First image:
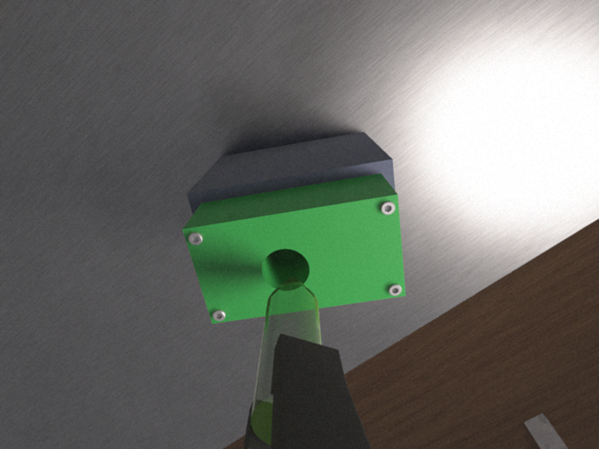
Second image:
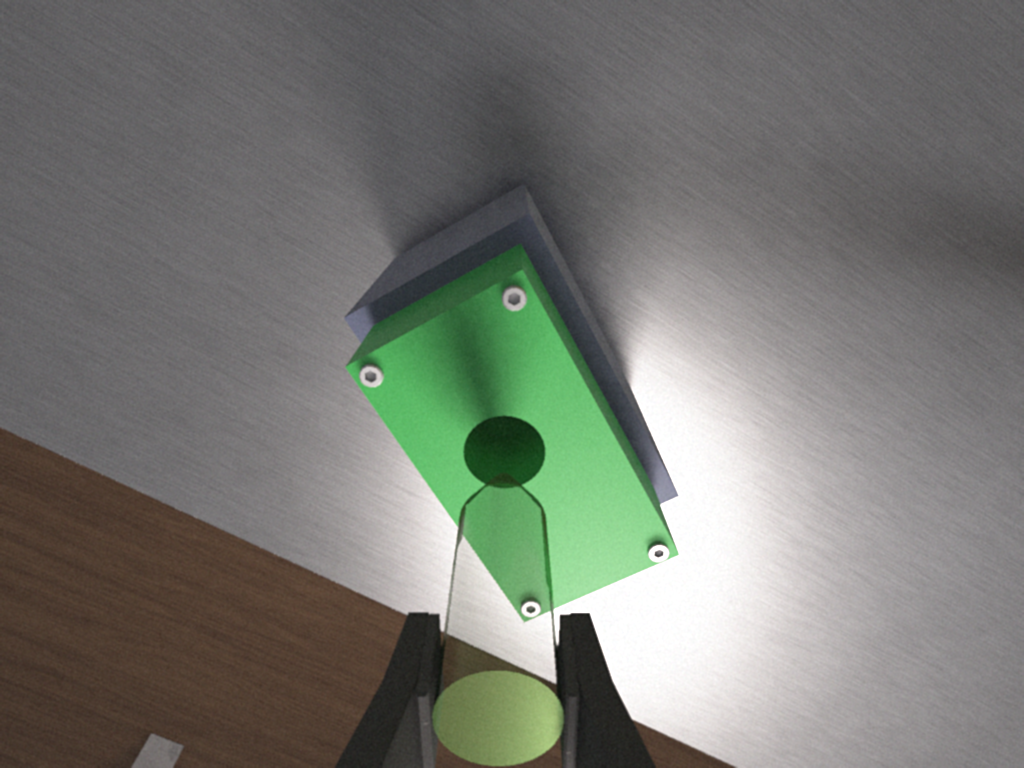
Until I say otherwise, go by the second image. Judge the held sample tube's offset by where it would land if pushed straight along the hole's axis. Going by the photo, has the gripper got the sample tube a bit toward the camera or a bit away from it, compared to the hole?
A bit away from the camera, 4.3 mm.

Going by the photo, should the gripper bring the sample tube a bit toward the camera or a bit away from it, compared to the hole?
A bit toward the camera, 4.3 mm.
